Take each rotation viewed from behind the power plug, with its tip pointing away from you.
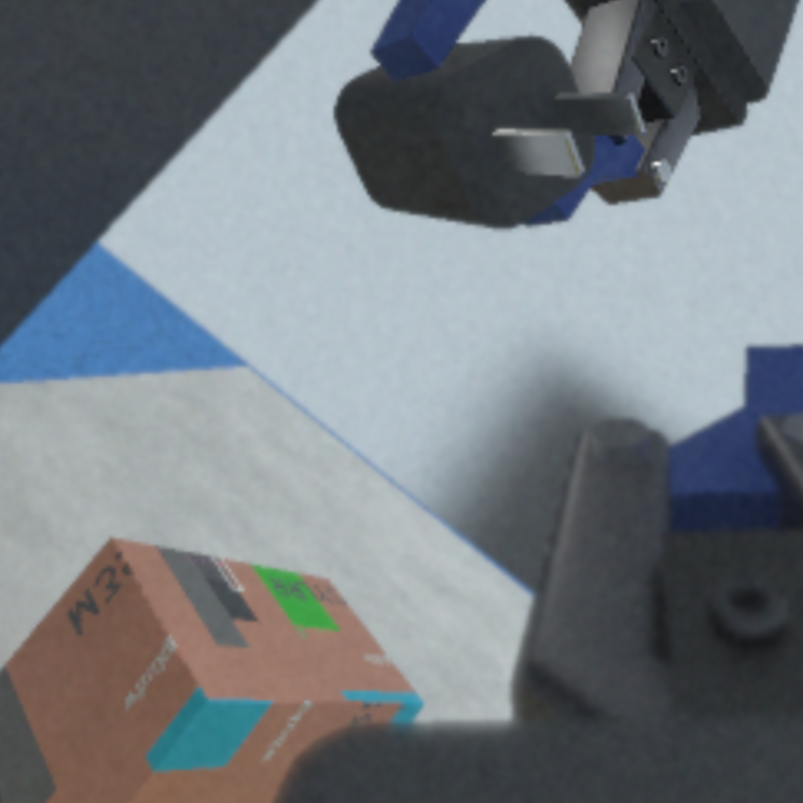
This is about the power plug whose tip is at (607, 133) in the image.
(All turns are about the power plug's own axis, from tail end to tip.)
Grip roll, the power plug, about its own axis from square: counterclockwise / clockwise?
Counterclockwise
